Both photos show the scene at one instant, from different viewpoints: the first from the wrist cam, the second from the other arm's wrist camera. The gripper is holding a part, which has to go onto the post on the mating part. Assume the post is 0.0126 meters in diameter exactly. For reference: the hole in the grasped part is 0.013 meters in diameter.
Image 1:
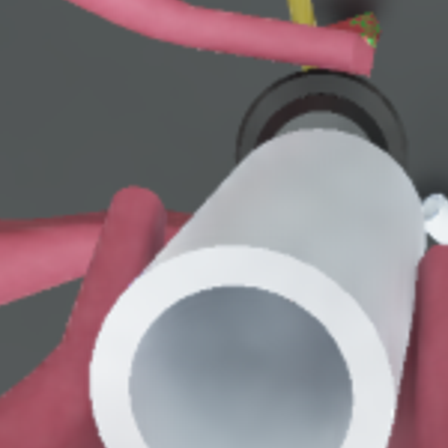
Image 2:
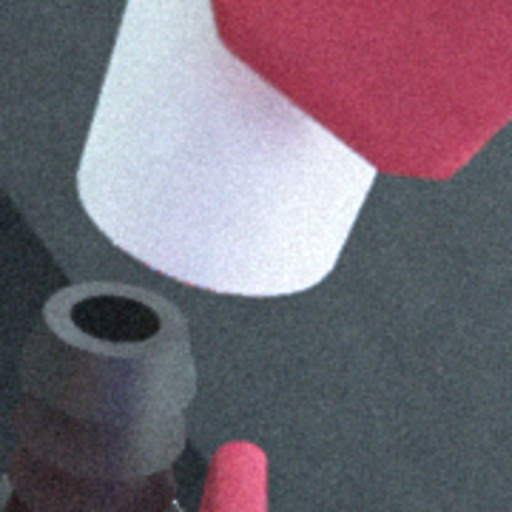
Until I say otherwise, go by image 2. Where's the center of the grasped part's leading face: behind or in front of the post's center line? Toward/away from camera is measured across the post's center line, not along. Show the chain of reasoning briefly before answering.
Leading end at (206, 214), post at (115, 318)
Gap along the axis ≈ 8.3 mm
Pushed straight on, it lands at (186, 323)
Its miss has a component of 6.7 px away from the viewer
Scale that way ≈ 7.43 px/mm
Offset = 6.7 / 7.43 = 0.9 mm
Final answer: Behind
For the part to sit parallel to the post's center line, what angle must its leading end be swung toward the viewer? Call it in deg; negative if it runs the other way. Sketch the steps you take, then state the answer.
If it were straight, the part would be seen about 64° from end-on
It's seen about 60° from end-on
Its tail end leans 64 - 60 = 4° toward the viewer, so its leading end points away from the viewer
Final answer: 4
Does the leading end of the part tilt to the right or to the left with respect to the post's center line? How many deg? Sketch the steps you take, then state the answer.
Leading end at (206, 214)
10 mm back along its center line: (258, 76)
If it were straight, that would be at (234, 65)
The difference has a component of 24.9 px to the right
At about 16.6 px/mm, that's 24.9 / 16.6 = 1.5 mm
Its tail end leans asin(1.5 / 10) = 9° that way, so its leading end points to the left
Final answer: Left, 9°
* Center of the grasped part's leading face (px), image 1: (320, 232)
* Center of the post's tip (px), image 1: (320, 167)
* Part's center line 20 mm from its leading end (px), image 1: (286, 300)
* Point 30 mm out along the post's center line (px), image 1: (319, 195)
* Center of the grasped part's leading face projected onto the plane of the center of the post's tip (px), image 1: (320, 222)
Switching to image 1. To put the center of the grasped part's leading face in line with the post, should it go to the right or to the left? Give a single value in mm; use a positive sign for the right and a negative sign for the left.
0.0
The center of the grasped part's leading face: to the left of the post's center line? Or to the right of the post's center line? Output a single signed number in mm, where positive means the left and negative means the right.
0.0
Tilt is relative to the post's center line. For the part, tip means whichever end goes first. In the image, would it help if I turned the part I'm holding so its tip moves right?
No
